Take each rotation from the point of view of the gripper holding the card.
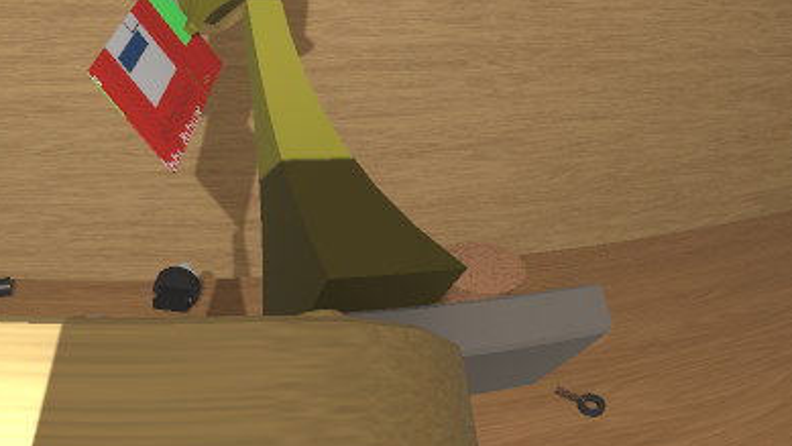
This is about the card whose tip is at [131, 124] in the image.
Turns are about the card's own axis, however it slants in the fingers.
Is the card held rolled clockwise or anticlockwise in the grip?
anticlockwise
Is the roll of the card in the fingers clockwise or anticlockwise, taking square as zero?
anticlockwise
